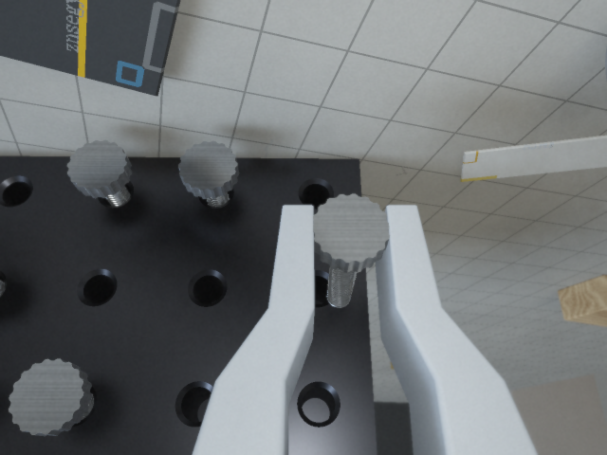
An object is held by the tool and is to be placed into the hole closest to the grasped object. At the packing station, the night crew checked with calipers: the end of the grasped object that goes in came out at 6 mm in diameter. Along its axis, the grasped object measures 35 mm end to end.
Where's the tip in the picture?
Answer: [338, 296]

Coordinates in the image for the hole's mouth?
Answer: [317, 288]

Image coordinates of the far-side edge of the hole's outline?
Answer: [320, 274]

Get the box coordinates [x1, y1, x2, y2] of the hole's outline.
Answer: [302, 274, 332, 303]

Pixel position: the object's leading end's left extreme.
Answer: [327, 294]

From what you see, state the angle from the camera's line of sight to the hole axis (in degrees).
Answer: 18.9°

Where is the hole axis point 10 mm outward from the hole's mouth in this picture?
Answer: [319, 274]

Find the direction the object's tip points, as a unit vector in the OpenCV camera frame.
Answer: [0.00, 0.49, 0.87]

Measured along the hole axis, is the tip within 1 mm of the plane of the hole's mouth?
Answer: Yes

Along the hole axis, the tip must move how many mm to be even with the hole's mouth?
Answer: 0.3 mm

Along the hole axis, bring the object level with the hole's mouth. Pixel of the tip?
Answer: [338, 297]

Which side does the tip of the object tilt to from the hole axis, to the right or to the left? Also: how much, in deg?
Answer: Right, 1.4°

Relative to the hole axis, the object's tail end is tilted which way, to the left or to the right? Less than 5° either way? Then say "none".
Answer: none

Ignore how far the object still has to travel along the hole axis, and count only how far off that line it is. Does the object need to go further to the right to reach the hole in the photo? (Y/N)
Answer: N

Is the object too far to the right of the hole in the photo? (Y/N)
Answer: Y

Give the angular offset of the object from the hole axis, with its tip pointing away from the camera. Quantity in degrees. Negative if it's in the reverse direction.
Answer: -3.1

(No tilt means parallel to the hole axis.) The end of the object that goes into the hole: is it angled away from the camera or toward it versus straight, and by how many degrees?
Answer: Toward the camera, 3.1°

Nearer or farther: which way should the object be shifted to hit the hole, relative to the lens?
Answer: Farther
